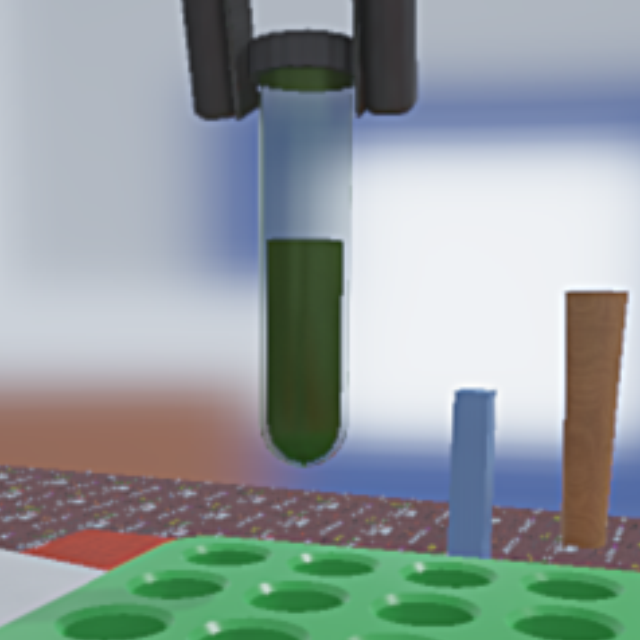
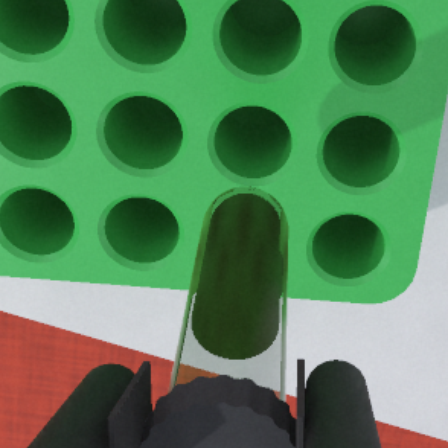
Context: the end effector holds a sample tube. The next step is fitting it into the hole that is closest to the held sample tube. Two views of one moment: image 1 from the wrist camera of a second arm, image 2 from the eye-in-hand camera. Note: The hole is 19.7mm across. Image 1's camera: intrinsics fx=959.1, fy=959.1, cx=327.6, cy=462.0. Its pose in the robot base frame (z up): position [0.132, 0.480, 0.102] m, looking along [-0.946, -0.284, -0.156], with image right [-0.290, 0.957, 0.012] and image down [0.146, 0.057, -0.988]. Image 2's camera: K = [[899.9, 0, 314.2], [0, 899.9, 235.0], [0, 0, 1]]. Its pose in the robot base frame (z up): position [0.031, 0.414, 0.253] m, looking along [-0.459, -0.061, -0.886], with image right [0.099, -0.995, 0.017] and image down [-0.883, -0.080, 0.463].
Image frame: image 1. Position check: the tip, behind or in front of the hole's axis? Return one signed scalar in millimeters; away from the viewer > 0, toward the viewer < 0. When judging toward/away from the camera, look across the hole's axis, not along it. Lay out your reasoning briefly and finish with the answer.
Image 1: tip at [303, 465], hole at [296, 595]
Image 2: tip at [247, 210], hole at [252, 145]
Let g be the gap along the axis, d the offset away from image 1's camera, and s the offset to the right in image 1
s ≈ 1.3 mm
In image 1 it looks 27.3 mm out along the axis: 0.96 g + 0.29 d = 27.3
In image 2 it looks 14.9 mm out along the axis: 0.37 g + 0.87 d + 0.33 s = 14.9
Solving: g = 26.9 mm, d = 5.2 mm
=> 5.2
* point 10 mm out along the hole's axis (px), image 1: [296, 549]
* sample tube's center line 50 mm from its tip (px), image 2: [234, 333]
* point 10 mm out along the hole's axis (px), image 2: [250, 160]
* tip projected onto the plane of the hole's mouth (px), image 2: [252, 164]
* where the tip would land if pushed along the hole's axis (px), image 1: [302, 589]
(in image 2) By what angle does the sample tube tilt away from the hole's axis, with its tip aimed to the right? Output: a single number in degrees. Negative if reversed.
0
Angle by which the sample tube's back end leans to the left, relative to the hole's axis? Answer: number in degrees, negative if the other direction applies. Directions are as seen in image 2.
0
